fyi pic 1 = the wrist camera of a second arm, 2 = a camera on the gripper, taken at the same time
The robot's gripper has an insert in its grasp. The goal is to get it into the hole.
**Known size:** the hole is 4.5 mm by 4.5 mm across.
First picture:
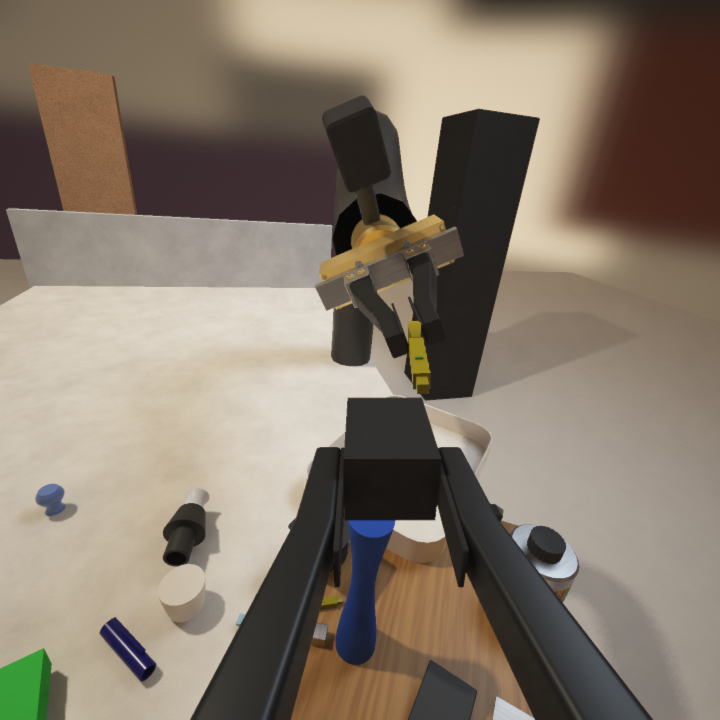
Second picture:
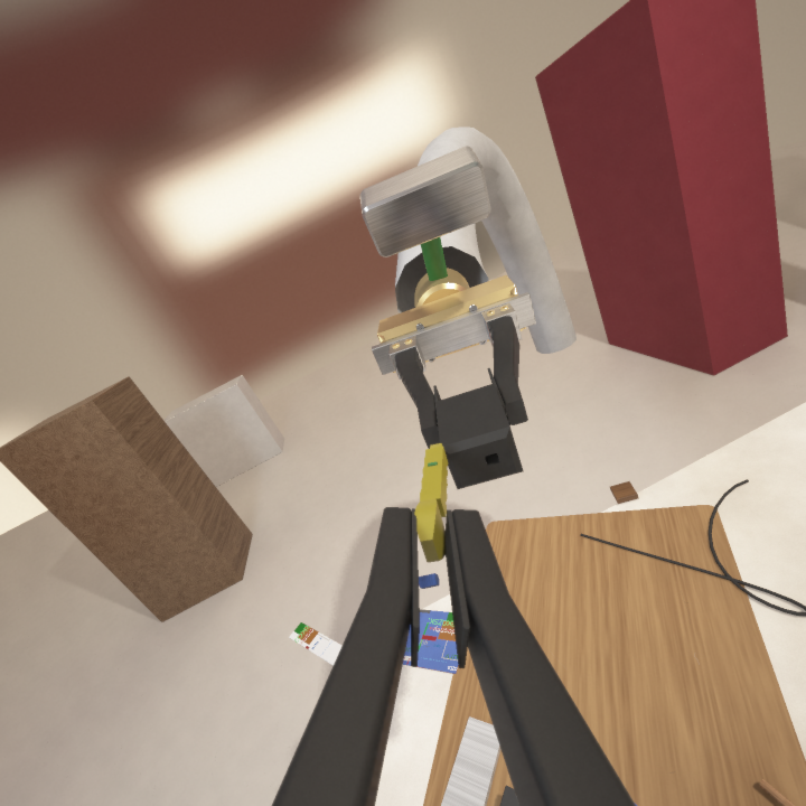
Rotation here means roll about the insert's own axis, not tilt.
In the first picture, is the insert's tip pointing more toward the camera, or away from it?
Toward

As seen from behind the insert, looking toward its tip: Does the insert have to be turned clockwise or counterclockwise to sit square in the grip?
Clockwise

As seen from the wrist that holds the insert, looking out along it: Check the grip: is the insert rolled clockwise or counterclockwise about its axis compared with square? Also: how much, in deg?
Counterclockwise, 18°

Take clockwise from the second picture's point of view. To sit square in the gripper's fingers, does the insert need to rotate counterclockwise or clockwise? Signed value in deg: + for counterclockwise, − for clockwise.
-18
